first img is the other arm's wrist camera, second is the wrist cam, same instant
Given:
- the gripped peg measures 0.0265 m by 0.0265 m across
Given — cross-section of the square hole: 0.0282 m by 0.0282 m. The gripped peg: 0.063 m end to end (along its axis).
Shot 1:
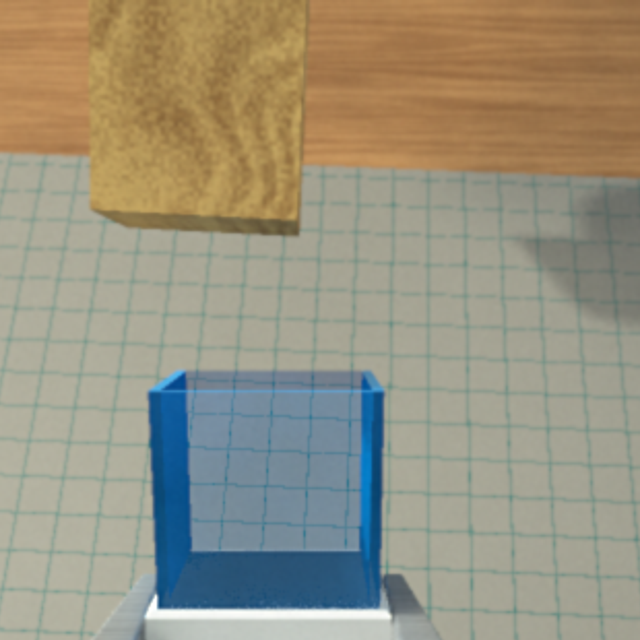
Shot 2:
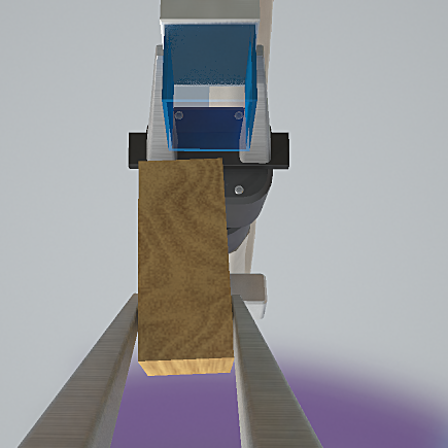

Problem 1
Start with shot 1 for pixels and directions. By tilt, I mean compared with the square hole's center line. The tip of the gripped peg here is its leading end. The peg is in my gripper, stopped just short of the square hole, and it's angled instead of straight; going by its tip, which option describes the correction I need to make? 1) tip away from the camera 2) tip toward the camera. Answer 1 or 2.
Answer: 1
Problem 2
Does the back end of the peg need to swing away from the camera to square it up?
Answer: No
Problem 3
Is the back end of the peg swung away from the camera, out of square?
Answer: Yes
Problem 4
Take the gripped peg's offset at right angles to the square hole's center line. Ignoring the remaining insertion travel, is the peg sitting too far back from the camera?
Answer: Yes.
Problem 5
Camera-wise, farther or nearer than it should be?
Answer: Farther
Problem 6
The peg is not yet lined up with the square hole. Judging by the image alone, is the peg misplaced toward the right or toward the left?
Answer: Toward the left
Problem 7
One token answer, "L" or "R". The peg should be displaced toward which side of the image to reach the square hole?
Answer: R
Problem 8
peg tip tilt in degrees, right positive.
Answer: -3
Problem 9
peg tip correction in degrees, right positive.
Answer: 3
